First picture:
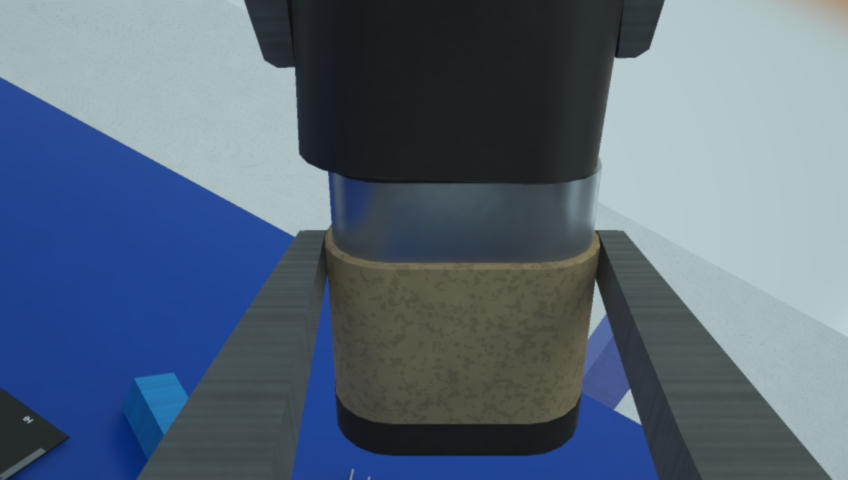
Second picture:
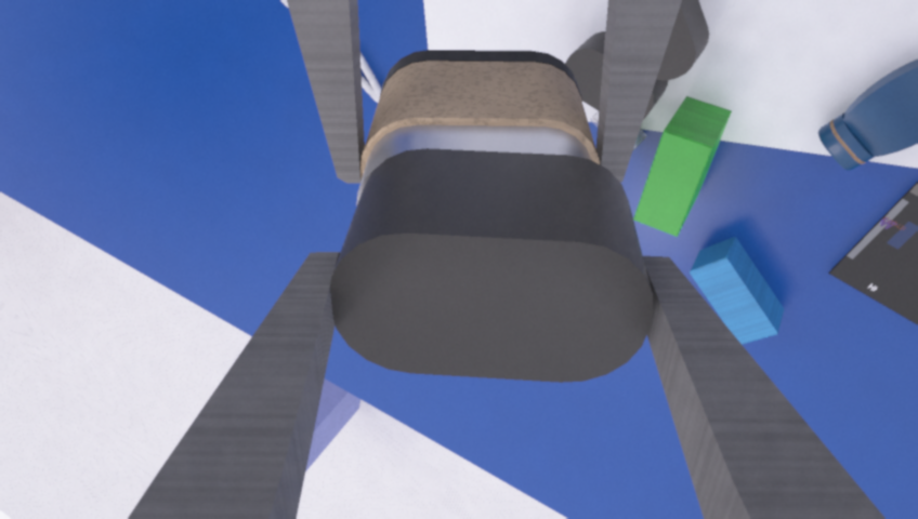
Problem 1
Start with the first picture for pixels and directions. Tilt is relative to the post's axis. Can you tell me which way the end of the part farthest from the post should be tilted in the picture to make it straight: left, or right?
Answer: Left
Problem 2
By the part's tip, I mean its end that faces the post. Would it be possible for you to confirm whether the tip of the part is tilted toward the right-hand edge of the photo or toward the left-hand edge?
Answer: It is tilted toward the left-hand edge.
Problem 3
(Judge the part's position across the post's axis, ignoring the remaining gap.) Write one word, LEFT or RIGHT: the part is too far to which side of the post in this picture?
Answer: LEFT
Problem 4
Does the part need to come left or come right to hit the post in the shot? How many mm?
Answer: Right, 3.1 mm
